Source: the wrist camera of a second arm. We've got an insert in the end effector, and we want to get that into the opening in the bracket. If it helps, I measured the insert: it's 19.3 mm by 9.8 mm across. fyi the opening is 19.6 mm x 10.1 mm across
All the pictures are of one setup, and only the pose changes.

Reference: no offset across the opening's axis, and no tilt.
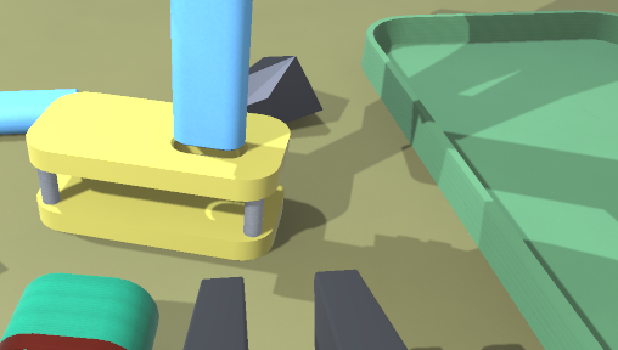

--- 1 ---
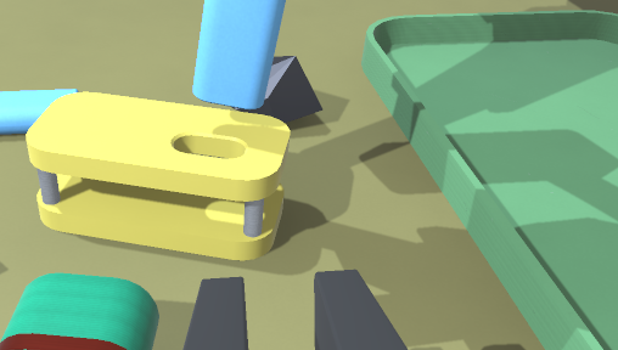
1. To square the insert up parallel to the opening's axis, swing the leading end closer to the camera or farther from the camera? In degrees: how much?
closer, 2 deg
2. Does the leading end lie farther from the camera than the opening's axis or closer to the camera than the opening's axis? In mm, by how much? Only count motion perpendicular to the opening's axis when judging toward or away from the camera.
farther, 8 mm
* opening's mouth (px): [209, 144]

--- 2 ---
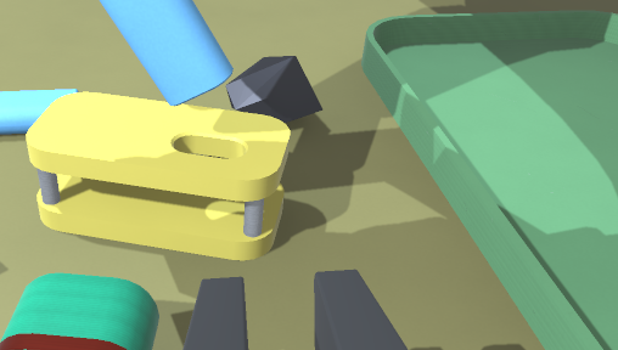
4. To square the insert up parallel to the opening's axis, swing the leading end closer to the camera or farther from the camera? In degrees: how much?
farther, 6 deg
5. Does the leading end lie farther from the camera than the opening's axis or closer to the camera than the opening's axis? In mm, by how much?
closer, 2 mm
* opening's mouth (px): [209, 144]

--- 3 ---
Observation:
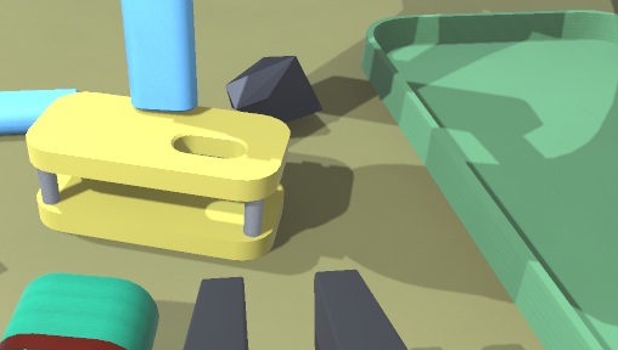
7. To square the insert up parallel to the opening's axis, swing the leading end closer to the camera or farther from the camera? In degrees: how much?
farther, 8 deg
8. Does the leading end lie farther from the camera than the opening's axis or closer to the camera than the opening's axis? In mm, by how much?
farther, 20 mm
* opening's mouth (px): [209, 144]

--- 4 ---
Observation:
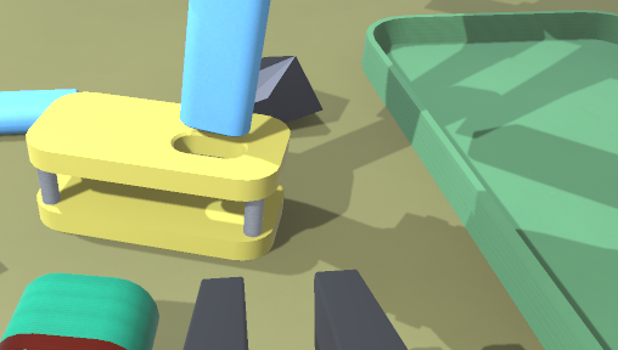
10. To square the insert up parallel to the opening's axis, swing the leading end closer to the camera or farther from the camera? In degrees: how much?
closer, 1 deg
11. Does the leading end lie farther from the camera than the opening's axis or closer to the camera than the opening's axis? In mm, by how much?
farther, 5 mm
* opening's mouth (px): [209, 144]

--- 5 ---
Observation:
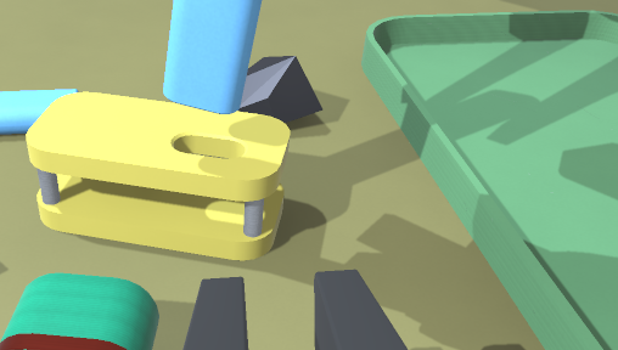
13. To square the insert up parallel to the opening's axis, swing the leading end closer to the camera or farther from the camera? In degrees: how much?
closer, 3 deg
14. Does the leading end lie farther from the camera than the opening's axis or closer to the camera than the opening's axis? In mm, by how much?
closer, 6 mm
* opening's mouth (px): [209, 144]
